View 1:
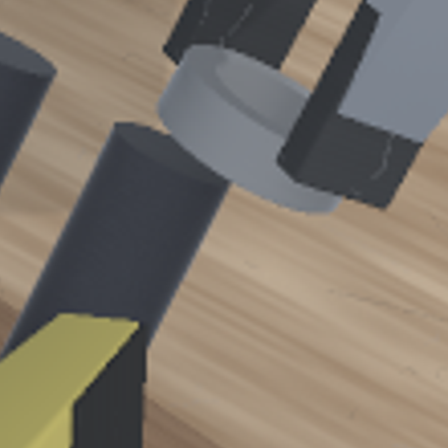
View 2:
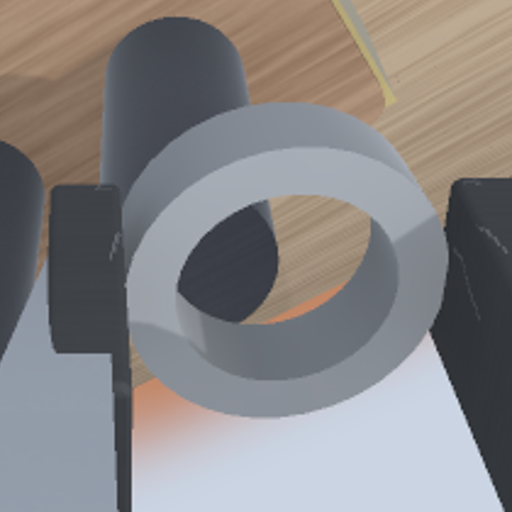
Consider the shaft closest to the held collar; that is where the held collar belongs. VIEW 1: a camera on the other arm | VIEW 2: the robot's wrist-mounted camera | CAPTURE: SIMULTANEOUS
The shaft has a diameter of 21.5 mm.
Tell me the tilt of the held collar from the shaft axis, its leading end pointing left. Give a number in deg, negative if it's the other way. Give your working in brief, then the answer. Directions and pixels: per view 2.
Leading end at (266, 238)
10 mm back along its center line: (286, 290)
If it were straight, that would be at (276, 290)
The difference has a component of 10.8 px right
At about 9.79 px/mm, that's 10.8 / 9.79 = 1.1 mm
Its tail end leans asin(1.1 / 10) = 6° that way, so its leading end points left
=> 6
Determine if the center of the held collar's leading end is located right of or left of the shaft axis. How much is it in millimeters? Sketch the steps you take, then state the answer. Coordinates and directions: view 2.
Leading end at (266, 238), shaft at (186, 264)
Gap along the axis ≈ 5.8 mm
Pushed straight on, it lands at (262, 211)
Its miss has a component of 80.9 px right
Scale that way ≈ 8.67 px/mm
Offset = 80.9 / 8.67 = 9.3 mm
=> Right, 9.3 mm
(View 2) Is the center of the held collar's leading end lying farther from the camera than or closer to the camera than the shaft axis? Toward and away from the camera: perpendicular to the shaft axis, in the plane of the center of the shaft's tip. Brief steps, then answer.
View 2: leading end at (266, 238), shaft at (186, 264)
View 1: leading end at (247, 154), shaft at (173, 152)
Let g be the gap along the axis, d the offset away from view 2's camera, and s the offset to the right in view 2
s ≈ 9.3 mm
In view 2 it looks -2.2 mm out along the axis: 0.55 g + 0.83 d - 0.05 s = -2.2
In view 1 it looks 5.0 mm out along the axis: 0.97 g - 0.16 d - 0.16 s = 5.0
Solving: g = 5.7 mm, d = -5.9 mm
=> Closer
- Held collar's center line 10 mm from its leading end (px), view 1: (278, 103)
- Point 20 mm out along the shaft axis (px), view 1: (228, 44)
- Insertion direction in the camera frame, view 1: [-0.45, 0.88, 0.13]
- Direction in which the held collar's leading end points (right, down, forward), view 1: [-0.50, 0.84, 0.22]
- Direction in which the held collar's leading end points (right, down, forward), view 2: [-0.09, -0.52, 0.85]
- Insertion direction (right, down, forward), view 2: [0.03, -0.52, 0.85]
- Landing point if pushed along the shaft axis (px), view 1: (231, 185)
